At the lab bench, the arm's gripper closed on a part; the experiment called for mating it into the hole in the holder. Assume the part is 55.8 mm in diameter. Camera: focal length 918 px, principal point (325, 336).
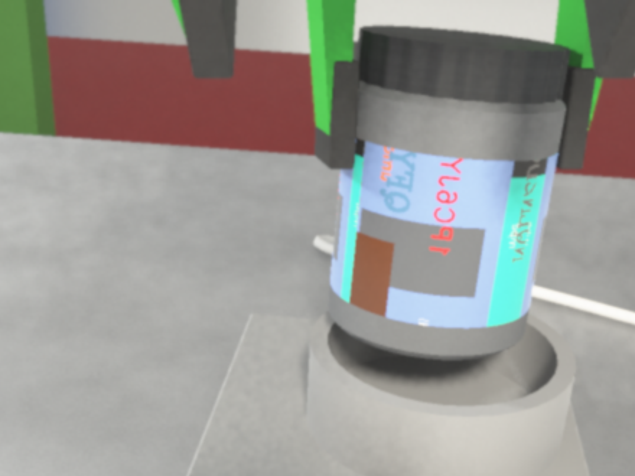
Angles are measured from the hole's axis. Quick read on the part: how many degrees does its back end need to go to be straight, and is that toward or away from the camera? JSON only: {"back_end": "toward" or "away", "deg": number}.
{"back_end": "toward", "deg": 5}
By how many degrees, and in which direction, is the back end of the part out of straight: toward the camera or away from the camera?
5°, away from the camera
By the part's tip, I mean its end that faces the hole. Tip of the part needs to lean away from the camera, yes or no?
Yes
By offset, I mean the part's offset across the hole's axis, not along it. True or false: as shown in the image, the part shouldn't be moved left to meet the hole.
True
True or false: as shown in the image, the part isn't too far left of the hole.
False
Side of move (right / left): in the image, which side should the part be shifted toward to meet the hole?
Right
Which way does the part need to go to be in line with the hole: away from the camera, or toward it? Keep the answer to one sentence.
It needs to go toward the camera.
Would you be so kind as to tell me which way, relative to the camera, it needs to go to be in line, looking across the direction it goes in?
Toward the camera
